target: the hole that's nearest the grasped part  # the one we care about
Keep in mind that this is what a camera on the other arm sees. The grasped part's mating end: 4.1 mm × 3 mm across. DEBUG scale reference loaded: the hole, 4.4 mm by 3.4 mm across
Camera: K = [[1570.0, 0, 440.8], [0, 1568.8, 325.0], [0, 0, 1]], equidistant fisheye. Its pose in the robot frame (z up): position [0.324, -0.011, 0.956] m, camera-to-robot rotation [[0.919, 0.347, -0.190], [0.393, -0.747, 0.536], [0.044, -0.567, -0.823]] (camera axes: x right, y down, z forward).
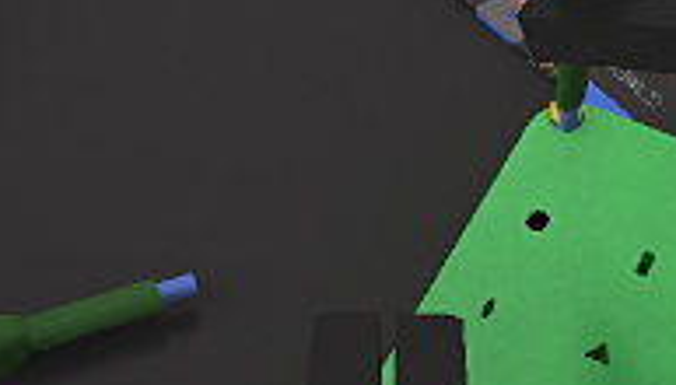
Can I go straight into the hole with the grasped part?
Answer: No. Swing the grasped part's back end 3° right, pivoting on its bottom. Twist it 9° counterclockwise, as seen from its back end. Move the grasped part 2.6 mm left and 1.0 mm farther from the camera. Then push it straight in.
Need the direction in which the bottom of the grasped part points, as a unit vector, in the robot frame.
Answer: [0.04, 0.02, -1.00]
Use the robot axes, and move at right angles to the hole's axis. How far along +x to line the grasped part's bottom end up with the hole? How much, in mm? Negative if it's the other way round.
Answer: -2.8
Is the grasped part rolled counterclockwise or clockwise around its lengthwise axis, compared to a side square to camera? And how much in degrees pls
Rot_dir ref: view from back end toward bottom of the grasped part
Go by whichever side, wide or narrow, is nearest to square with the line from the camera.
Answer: Hard to tell from this view: somewhere between 51° clockwise and 5° clockwise. A closer look or another angle would help.
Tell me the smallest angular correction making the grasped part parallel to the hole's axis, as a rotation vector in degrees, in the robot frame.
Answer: [-1, 2, 0]
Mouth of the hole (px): (538, 220)
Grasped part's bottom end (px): (568, 124)
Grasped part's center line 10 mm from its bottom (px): (572, 82)
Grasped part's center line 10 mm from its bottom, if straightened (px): (575, 82)
